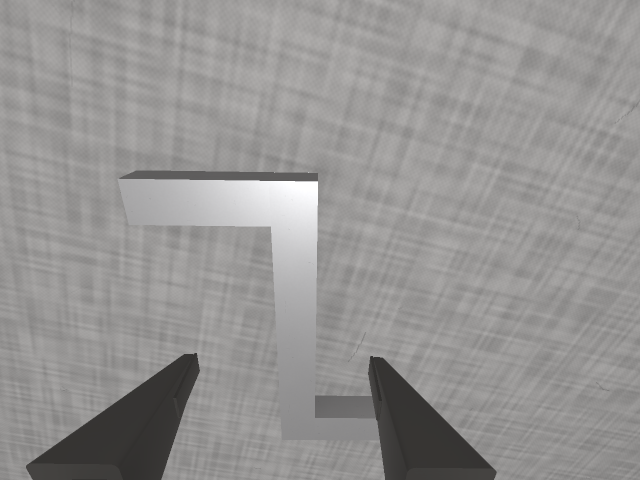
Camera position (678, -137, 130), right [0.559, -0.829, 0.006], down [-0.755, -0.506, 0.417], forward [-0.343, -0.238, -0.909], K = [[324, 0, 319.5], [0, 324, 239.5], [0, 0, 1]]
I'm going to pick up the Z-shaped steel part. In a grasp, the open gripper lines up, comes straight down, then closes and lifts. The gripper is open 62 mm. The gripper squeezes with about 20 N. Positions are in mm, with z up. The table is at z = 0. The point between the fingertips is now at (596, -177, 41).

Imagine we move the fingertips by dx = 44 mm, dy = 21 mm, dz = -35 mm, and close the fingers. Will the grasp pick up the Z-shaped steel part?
No

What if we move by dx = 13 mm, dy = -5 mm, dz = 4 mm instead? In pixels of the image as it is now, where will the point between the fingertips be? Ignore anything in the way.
(315, 354)
